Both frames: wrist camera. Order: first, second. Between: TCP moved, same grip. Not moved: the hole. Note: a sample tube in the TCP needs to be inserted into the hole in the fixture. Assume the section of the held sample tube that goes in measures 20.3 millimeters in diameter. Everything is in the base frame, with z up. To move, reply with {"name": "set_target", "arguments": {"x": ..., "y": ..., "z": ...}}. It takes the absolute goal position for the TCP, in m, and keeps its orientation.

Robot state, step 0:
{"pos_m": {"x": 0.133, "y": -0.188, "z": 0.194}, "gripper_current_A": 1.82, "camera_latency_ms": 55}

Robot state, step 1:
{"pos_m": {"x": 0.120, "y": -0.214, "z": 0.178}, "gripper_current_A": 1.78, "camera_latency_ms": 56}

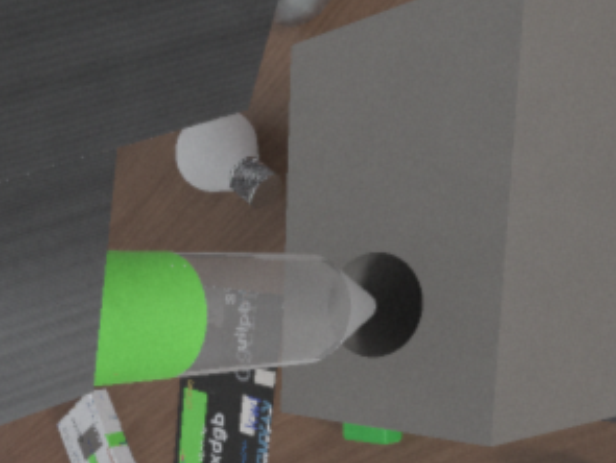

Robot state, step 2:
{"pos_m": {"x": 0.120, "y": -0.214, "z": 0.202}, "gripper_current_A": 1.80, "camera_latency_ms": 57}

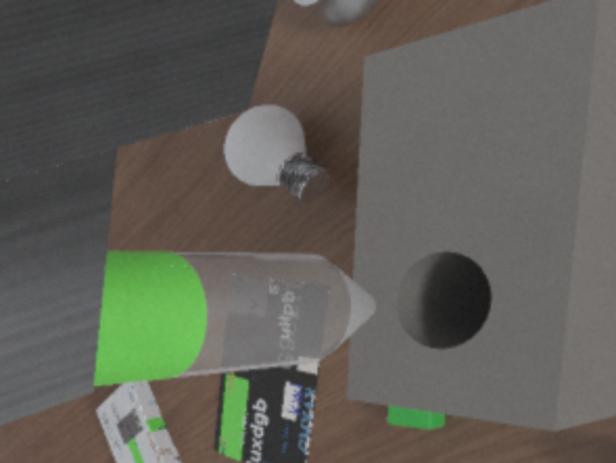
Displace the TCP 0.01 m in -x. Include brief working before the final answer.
Now at {"x": 0.120, "y": -0.214, "z": 0.202}
Move by {"x": -0.010, "y": 0.000, "z": 0.000}
x: 0.120 - 0.010 = 0.110
y: -0.214 + 0.000 = -0.214
z: 0.202 + 0.000 = 0.202
=> {"name": "set_target", "arguments": {"x": 0.110, "y": -0.214, "z": 0.202}}
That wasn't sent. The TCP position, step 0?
{"x": 0.133, "y": -0.188, "z": 0.194}
